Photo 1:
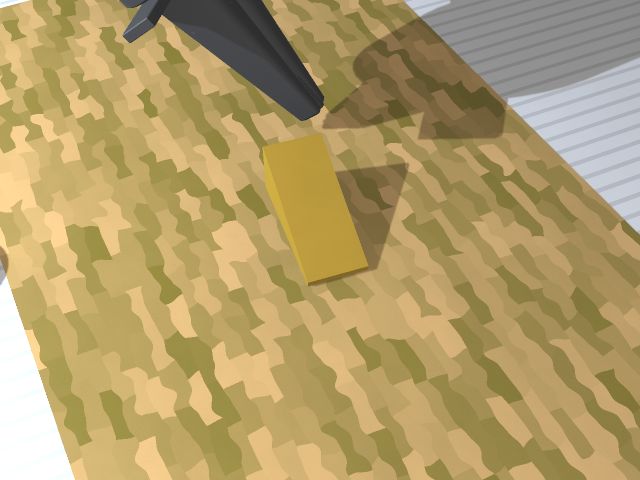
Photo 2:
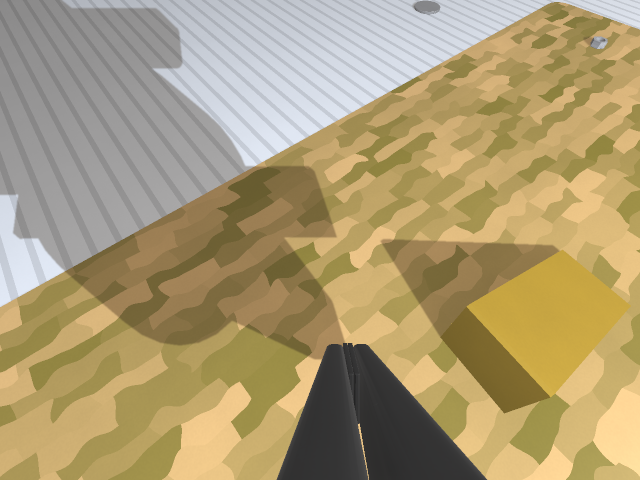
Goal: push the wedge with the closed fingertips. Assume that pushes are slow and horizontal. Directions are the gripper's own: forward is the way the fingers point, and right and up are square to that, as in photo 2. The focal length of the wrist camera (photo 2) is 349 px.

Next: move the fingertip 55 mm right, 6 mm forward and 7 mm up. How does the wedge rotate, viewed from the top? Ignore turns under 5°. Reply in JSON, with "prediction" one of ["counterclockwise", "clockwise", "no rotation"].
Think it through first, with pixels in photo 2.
The push goes from (347, 363) to (488, 338).
In photo 2, it goes mostly right.
The center of mass is at (531, 326).
The push's line passes through the center of mass.
Pushing right, through the center of mass, slides it with almost no turn.
Answer: {"prediction": "no rotation"}

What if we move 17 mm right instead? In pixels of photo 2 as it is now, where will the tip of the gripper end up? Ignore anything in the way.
(393, 363)
